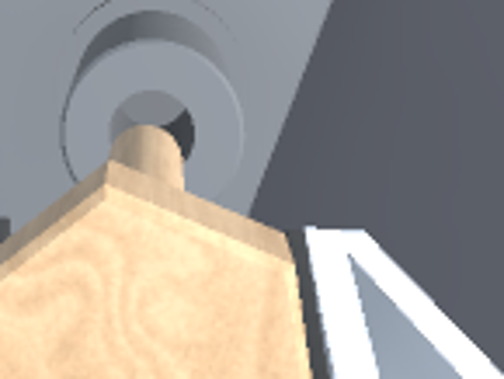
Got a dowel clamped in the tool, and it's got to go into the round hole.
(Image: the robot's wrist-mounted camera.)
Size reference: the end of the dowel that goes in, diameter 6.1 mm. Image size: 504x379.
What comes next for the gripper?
It's lined up and straight, so slide it straight in.
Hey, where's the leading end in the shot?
x=145, y=162
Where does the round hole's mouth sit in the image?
x=151, y=133
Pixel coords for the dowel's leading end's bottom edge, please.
x=145, y=200
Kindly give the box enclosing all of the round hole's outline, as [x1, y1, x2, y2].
[109, 90, 194, 177]
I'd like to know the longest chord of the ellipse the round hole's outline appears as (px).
88
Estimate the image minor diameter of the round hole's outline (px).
85
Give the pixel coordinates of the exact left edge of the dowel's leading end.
x=108, y=162
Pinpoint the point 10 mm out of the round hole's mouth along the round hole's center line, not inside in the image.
x=151, y=156
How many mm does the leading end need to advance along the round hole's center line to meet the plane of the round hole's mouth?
Can't tell exactly from nearly end-on: roughly 5 to 20 mm. A look from the side would settle it.
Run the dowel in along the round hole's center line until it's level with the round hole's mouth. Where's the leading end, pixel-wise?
x=146, y=138
